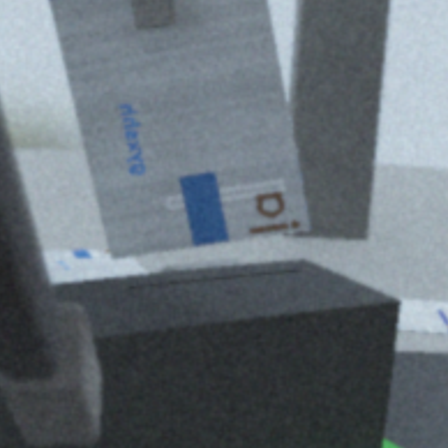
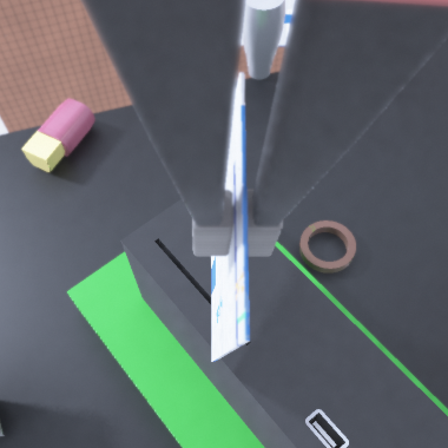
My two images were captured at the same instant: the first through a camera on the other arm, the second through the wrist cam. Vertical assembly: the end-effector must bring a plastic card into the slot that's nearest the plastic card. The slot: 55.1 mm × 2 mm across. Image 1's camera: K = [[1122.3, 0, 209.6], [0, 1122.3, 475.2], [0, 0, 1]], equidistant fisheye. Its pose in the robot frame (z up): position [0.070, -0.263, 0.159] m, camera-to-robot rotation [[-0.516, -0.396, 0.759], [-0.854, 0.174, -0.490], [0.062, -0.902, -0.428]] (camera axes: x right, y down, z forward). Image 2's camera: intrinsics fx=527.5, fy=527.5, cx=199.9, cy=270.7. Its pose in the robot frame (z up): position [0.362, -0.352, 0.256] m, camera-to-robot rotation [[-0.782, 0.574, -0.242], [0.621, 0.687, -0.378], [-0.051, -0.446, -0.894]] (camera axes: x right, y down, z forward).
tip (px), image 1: (209, 244)
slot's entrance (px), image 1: (219, 278)
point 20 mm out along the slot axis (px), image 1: (224, 206)
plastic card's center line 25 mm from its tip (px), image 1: (190, 154)
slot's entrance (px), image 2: (200, 289)
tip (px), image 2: (212, 283)
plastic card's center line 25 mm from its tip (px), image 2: (218, 268)
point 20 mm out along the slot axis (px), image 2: (197, 264)
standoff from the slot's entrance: 10.3 mm
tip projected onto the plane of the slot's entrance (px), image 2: (213, 295)
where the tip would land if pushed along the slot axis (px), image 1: (207, 281)
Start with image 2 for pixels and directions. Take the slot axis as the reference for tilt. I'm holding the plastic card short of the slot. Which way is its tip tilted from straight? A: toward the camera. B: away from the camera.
B
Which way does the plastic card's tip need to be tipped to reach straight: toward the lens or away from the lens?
Toward the lens, by 15°.
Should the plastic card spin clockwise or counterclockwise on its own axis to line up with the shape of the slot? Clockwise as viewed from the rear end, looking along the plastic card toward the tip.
counterclockwise
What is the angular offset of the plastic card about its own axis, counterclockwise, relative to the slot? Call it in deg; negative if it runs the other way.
-38
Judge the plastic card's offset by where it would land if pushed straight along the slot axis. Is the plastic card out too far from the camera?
No
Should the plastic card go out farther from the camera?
Yes
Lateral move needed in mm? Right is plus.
-4.6 mm
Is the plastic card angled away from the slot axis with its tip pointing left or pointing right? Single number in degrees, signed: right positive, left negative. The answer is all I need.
-4
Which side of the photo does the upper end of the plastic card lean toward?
The right.
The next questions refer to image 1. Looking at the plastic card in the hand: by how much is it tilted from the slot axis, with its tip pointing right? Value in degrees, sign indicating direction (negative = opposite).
15
